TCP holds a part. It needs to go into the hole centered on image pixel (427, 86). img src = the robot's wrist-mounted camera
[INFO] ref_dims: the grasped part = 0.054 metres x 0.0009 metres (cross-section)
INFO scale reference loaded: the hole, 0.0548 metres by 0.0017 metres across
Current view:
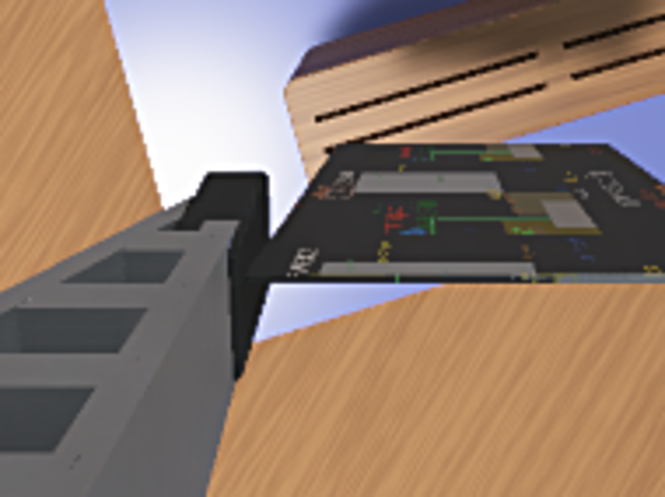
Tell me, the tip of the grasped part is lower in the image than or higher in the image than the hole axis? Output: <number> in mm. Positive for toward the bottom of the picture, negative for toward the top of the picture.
6

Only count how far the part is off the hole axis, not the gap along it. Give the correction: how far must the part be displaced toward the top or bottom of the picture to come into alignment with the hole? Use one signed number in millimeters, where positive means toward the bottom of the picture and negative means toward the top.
-6 mm

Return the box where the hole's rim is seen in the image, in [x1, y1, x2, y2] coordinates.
[316, 51, 537, 122]

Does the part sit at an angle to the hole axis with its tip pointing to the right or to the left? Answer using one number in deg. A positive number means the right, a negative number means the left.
3.2

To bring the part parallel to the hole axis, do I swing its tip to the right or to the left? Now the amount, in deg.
Left, 3.2°

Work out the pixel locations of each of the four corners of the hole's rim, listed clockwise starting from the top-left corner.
(316, 115), (535, 51), (537, 58), (318, 122)

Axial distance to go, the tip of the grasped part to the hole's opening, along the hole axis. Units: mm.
Hard to tell when looking along the axis: roughly 16 to 38 mm. A look from the side would settle it.

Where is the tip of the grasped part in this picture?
(472, 145)

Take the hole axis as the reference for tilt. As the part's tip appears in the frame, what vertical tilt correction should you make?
Tip tilted up

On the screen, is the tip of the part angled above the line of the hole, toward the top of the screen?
No

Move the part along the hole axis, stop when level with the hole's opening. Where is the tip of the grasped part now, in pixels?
(458, 111)

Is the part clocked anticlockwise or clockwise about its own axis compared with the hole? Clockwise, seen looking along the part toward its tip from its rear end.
Clockwise

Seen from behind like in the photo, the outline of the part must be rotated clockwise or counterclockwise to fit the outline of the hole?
counterclockwise

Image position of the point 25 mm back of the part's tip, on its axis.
(480, 168)
